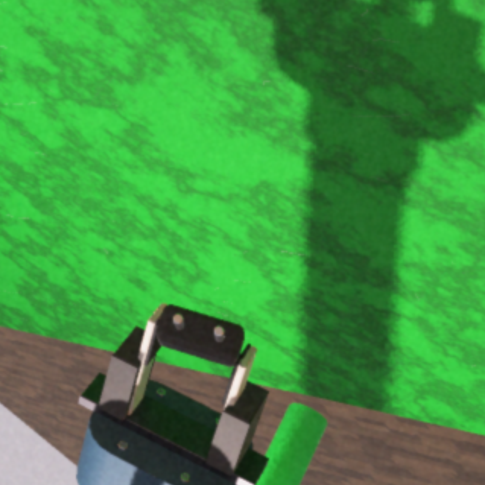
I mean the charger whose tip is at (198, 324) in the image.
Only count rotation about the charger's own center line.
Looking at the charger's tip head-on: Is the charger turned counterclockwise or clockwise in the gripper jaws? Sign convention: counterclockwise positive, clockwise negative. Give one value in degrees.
9
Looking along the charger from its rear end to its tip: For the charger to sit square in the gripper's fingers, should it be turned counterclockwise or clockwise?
Counterclockwise
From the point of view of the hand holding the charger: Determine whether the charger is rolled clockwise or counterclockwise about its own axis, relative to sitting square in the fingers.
Clockwise
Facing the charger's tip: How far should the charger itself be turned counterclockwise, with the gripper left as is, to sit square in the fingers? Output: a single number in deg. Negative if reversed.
-9
